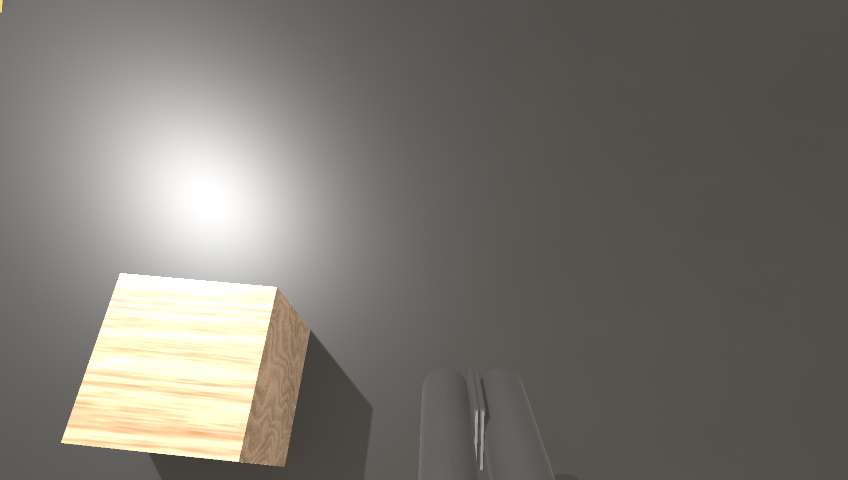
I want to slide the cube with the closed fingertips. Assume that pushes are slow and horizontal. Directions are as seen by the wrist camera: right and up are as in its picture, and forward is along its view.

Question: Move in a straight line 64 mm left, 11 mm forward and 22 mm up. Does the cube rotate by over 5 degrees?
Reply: Yes

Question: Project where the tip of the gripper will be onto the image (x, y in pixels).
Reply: (233, 300)

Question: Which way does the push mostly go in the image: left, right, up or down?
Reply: left

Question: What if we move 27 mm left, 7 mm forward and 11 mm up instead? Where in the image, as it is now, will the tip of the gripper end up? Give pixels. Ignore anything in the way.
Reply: (369, 345)
